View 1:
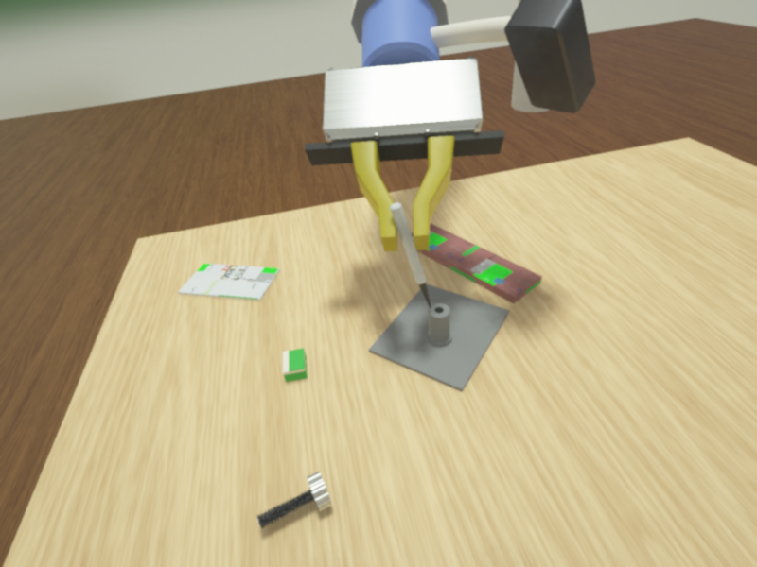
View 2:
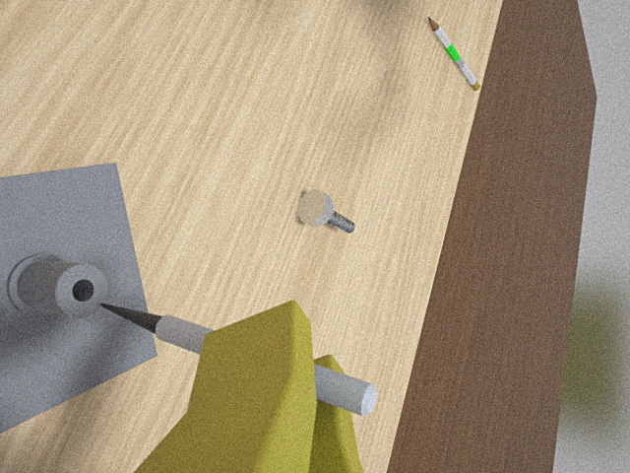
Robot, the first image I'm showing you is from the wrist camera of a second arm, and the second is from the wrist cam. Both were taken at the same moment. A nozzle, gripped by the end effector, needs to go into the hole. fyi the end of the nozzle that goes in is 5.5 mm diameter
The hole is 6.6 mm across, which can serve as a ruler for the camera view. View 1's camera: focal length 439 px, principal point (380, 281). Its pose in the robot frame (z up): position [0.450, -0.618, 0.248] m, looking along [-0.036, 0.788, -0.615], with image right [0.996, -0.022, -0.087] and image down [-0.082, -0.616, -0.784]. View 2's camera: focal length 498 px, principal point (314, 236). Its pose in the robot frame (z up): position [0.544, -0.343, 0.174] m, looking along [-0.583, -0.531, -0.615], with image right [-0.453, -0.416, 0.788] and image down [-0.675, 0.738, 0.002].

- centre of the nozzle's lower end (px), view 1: (430, 307)
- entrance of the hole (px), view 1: (439, 310)
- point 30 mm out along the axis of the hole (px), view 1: (438, 277)
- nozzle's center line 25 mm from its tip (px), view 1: (421, 281)
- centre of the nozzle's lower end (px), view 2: (102, 304)
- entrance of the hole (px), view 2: (83, 290)
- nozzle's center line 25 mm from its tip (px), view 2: (162, 326)
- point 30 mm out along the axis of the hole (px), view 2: (142, 298)
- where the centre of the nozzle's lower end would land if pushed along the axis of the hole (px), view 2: (97, 304)
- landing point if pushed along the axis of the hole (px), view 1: (430, 310)

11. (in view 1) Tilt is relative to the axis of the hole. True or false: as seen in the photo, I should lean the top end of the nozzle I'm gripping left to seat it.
False

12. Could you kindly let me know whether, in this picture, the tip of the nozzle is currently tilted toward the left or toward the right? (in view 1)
The tip is tilted toward the right.

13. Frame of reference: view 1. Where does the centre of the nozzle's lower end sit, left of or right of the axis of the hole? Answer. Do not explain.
left

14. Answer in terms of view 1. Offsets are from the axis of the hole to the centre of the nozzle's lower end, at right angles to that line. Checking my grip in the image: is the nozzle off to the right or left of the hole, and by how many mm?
Left, 6 mm

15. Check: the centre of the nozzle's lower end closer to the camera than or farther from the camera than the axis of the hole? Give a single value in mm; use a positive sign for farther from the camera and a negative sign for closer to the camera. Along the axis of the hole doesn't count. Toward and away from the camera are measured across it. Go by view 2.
+5

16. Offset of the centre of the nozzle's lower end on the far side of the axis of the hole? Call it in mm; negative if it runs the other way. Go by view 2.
+5
